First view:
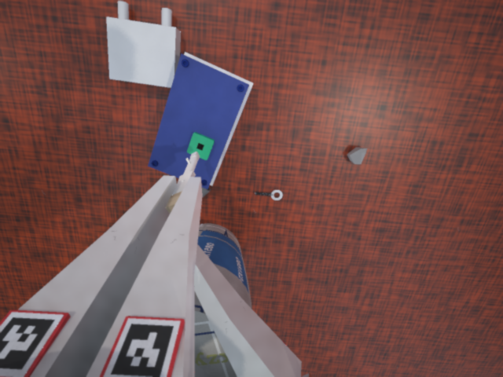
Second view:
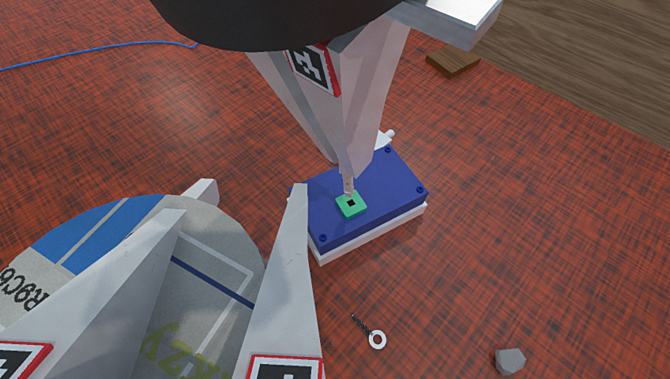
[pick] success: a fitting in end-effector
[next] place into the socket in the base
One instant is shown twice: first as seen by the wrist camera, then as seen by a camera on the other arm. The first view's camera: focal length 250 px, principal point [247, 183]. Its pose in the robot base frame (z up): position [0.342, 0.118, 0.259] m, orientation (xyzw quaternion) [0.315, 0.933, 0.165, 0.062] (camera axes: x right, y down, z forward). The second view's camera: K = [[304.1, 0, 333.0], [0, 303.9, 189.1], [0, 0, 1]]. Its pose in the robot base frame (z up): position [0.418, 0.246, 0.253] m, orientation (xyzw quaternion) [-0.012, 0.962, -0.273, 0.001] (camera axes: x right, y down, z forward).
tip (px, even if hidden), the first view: [196, 154]
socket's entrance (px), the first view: [200, 146]
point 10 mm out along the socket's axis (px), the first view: [198, 149]
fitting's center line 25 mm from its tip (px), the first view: [190, 167]
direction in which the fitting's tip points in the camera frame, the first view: [-0.02, -0.49, 0.87]
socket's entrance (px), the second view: [351, 202]
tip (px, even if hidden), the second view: [348, 194]
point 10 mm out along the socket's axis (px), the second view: [351, 196]
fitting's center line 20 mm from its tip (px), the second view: [348, 183]
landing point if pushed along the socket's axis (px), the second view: [347, 205]
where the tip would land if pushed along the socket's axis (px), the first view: [199, 150]
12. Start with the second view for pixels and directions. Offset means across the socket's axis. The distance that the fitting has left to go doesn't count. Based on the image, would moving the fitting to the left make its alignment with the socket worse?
Yes
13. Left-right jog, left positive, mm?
-2.3 mm
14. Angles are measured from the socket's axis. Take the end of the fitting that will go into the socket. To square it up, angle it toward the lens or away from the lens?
Toward the lens
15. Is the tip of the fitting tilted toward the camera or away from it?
away
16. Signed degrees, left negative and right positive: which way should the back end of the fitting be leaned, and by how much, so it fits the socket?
+3°
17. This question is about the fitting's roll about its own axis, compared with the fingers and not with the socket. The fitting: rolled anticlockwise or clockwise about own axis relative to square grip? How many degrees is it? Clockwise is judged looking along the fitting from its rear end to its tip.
Unclear from this view: somewhere between 1° clockwise and 41° anticlockwise. I'd look again from closer, or from another side.
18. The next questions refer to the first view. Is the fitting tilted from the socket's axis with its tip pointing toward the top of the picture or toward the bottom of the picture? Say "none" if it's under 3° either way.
up
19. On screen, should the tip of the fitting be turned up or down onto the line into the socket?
down
